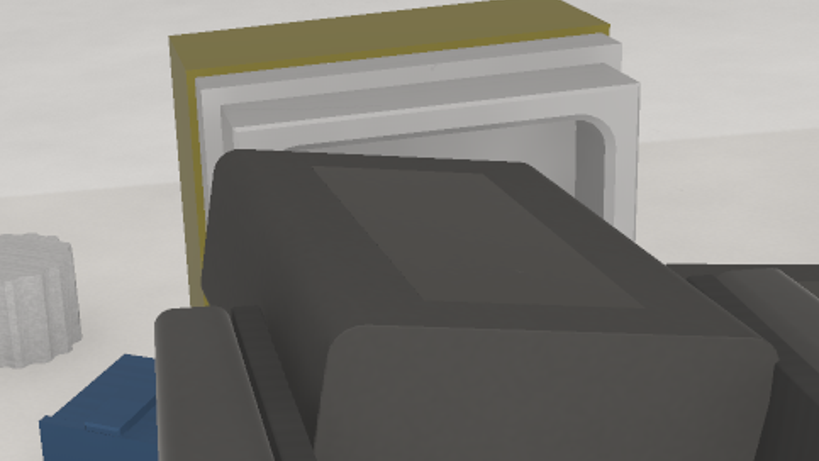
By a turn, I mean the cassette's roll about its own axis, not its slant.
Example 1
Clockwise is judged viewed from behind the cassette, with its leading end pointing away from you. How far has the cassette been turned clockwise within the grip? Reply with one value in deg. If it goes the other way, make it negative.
8

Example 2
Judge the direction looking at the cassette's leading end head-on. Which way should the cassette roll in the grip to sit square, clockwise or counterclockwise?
Clockwise

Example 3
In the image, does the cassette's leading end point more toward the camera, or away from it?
Away
